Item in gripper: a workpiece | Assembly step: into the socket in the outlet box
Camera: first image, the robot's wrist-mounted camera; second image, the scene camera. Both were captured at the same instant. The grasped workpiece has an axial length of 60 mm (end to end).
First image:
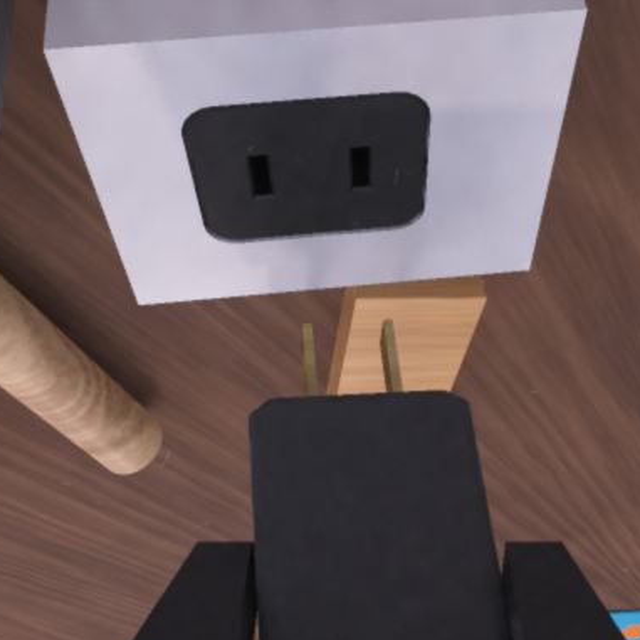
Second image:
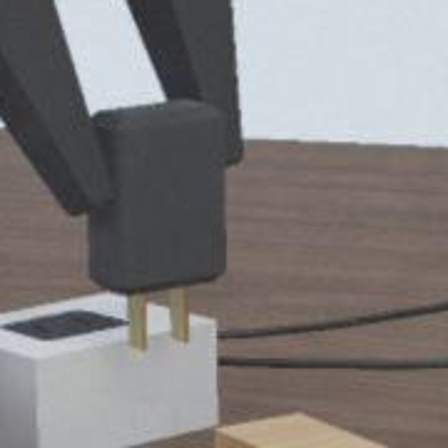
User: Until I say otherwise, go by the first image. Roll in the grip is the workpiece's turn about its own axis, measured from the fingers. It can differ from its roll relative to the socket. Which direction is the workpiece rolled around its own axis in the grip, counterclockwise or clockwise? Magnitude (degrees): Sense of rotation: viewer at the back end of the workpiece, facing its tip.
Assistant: clockwise, 5°
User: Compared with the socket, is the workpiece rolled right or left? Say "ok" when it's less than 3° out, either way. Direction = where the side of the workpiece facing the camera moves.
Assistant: right
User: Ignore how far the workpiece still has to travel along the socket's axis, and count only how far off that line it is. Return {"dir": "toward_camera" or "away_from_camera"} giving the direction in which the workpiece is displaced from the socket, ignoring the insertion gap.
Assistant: {"dir": "away_from_camera"}
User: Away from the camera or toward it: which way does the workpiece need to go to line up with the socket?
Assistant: toward
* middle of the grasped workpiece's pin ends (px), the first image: (346, 331)
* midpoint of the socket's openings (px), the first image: (311, 173)
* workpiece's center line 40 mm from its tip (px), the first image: (373, 569)
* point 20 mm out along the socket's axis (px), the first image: (324, 301)
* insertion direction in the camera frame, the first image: [-0.11, -0.87, 0.48]
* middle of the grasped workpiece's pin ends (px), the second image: (158, 344)
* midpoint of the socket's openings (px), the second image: (64, 324)
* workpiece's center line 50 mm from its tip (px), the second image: (154, 148)
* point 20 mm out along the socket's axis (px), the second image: (62, 250)
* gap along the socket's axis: 0 mm
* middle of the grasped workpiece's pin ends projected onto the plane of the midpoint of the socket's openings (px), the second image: (159, 346)
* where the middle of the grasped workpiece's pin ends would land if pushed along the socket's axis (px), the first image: (345, 329)
